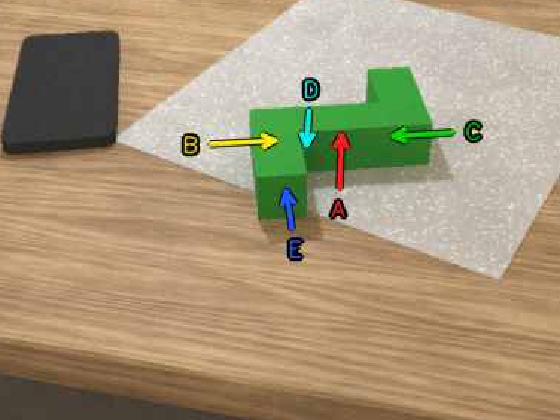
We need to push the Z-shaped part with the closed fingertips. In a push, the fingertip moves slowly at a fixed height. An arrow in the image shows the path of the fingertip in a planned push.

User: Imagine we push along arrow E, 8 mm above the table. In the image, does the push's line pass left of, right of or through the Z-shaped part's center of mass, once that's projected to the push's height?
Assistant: Left of it

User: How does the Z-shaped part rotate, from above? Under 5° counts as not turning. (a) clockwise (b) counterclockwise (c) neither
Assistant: a
